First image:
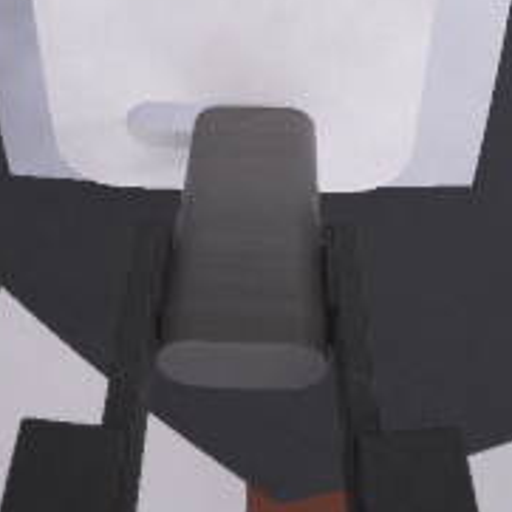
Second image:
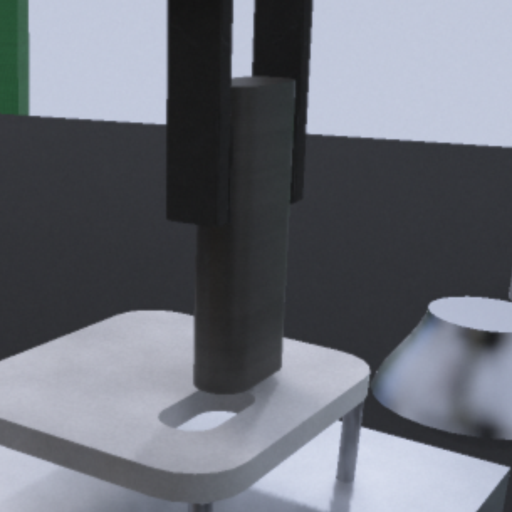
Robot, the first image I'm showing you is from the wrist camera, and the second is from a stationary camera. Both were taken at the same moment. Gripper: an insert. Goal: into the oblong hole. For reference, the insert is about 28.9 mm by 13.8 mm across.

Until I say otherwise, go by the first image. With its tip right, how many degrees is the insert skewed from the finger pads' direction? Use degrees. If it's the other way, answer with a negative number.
1
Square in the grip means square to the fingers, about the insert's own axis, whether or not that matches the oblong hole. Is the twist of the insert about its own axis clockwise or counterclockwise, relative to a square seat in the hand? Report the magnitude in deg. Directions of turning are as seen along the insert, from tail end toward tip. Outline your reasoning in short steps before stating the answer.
Across its tip, its midline runs from (194, 127) to (315, 131)
Square in the fingers, that would run from (194, 127) to (315, 131)
So it's rolled about 0°
=> 0 degrees
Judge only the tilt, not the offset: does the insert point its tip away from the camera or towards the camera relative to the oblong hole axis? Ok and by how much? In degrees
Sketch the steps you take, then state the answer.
If it were straight, the insert would be seen about 39° from end-on
It's seen about 37° from end-on
Its tail end leans 39 - 37 = 2° towards the camera, so its tip points away from the camera
=> Away, 2 degrees
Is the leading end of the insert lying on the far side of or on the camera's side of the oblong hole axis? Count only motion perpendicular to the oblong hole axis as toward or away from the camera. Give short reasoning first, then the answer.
The first image: tip at (254, 130), oblong hole at (185, 126)
The second image: tip at (238, 374), oblong hole at (208, 407)
Let g be the gap along the axis, d the offset away from the first image's camera, and s the offset to the right in the first image
s ≈ 16.4 mm
In the first image it looks -1.6 mm out along the axis: 0.63 g + 0.77 d - 0.05 s = -1.6
In the second image it looks 8.4 mm out along the axis: 0.92 g - 0.22 d + 0.32 s = 8.4
Solving: g = 2.7 mm, d = -3.2 mm
=> Camera's side
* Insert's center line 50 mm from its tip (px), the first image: (245, 290)
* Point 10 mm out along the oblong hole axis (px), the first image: (181, 153)
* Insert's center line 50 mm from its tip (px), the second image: (245, 163)
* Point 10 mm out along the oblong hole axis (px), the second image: (210, 366)
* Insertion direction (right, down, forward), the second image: [-0.06, 0.93, 0.37]
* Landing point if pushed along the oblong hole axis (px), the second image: (237, 384)
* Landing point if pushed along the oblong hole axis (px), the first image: (254, 123)
